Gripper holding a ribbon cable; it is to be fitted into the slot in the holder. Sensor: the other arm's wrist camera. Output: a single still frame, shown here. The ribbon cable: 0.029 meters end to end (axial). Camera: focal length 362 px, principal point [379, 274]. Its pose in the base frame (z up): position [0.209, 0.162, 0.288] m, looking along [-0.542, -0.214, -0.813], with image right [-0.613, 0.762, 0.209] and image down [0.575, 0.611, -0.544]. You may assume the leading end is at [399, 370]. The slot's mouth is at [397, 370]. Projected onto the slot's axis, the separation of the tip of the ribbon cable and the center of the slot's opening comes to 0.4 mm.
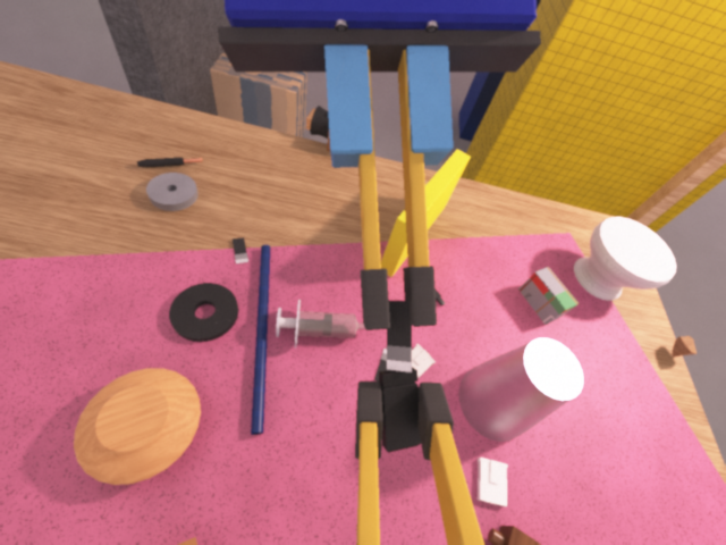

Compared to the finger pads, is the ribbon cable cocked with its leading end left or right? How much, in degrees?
Left, 3°
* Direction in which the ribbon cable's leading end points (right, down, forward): [0.01, 1.00, 0.02]
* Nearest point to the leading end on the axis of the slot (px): [397, 369]
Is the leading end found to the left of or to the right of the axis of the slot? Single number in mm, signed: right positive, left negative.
+0.5
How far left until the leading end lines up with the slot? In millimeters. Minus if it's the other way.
+0.5
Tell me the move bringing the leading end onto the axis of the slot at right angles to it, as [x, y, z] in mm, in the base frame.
[-0.5, -0.7, -1.3]
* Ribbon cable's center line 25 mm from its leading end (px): [398, 309]
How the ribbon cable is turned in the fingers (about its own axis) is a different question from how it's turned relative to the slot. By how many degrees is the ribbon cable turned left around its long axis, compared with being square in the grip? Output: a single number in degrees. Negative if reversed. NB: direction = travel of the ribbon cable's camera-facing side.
+29
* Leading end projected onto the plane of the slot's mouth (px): [399, 371]
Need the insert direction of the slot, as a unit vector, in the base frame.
[0.52, 0.64, -0.56]
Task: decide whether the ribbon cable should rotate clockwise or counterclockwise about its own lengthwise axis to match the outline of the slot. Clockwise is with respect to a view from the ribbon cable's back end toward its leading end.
Counterclockwise
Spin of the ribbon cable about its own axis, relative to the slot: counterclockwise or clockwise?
Clockwise
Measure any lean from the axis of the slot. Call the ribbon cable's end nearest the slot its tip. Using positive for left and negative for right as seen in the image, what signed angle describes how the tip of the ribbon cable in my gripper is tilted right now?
3°
